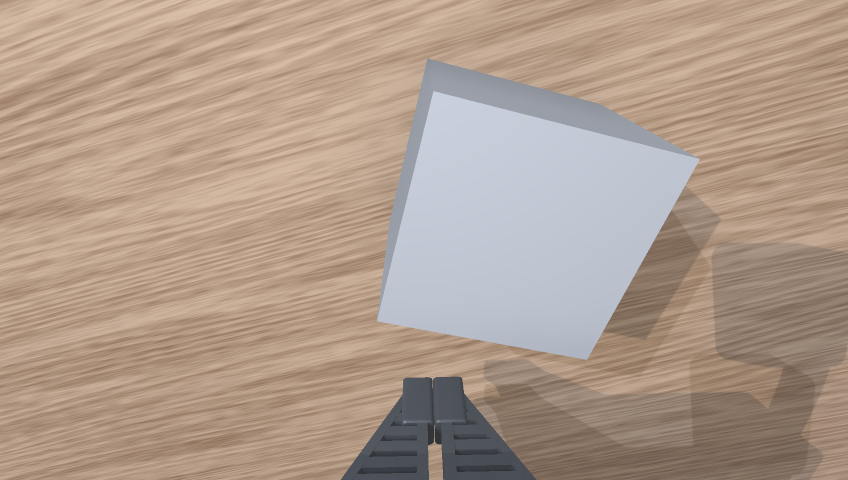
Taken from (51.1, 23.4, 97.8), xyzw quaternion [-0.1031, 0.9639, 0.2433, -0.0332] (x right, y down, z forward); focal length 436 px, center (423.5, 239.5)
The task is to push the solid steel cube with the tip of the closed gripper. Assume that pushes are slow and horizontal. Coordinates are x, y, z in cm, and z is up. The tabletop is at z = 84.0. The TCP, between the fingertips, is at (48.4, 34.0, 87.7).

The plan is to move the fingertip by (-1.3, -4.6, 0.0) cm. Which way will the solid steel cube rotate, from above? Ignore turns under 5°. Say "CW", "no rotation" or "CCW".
CCW

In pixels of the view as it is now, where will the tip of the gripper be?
(514, 277)

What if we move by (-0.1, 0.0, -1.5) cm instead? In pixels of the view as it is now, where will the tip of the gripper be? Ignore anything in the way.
(434, 356)

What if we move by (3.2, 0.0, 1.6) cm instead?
(324, 415)

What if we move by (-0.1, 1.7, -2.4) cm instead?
(424, 371)
